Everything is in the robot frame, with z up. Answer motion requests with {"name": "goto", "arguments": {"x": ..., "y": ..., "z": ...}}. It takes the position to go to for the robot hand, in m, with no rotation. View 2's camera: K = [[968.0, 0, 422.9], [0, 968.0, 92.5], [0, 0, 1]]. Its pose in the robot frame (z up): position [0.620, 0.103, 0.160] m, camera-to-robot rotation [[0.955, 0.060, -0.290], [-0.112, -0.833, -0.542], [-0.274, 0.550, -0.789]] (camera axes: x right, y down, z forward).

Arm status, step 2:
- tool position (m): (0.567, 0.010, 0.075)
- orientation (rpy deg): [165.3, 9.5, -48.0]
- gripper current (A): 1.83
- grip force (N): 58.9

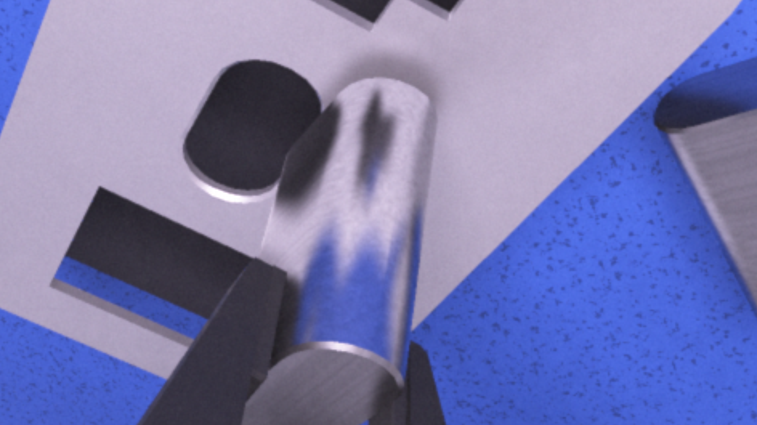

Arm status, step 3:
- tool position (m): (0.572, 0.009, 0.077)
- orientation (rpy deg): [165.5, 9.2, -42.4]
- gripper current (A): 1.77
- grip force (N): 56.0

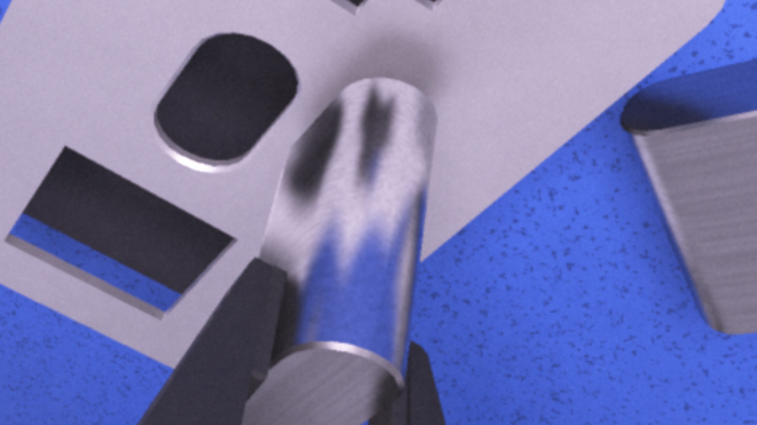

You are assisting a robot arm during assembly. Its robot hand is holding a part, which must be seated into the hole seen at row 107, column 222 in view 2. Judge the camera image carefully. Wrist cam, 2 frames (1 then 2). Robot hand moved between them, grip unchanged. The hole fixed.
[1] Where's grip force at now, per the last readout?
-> 56.0 N
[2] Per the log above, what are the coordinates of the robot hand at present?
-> (0.572, 0.009, 0.077)
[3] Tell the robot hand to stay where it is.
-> {"name": "goto", "arguments": {"x": 0.572, "y": 0.009, "z": 0.077}}
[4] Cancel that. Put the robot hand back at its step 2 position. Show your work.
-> Now at (0.572, 0.009, 0.077)
Move by (-0.005, 0.001, -0.002)
x: 0.572 - 0.005 = 0.567
y: 0.009 + 0.001 = 0.010
z: 0.077 - 0.002 = 0.075
Final answer: {"name": "goto", "arguments": {"x": 0.567, "y": 0.010, "z": 0.075}}
